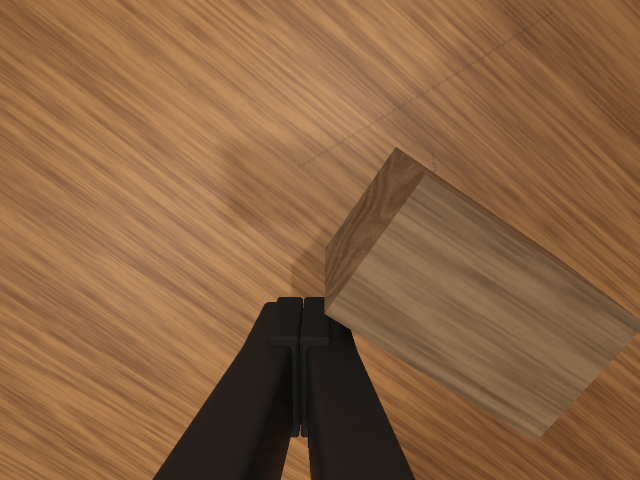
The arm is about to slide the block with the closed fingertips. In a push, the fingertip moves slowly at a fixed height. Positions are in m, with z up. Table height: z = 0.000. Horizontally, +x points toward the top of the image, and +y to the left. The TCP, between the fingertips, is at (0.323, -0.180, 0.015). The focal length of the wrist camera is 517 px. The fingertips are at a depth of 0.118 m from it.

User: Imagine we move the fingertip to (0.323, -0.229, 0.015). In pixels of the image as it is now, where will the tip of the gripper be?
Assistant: (516, 342)

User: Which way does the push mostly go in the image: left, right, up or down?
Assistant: right

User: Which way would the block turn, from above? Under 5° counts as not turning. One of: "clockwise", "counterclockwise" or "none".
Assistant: counterclockwise

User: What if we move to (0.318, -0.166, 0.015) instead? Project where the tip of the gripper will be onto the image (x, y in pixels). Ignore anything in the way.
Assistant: (242, 357)

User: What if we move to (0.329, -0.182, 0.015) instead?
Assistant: (309, 314)

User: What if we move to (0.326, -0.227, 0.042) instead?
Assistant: (566, 400)

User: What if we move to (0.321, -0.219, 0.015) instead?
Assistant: (471, 349)

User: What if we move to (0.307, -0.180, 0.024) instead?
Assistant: (302, 423)
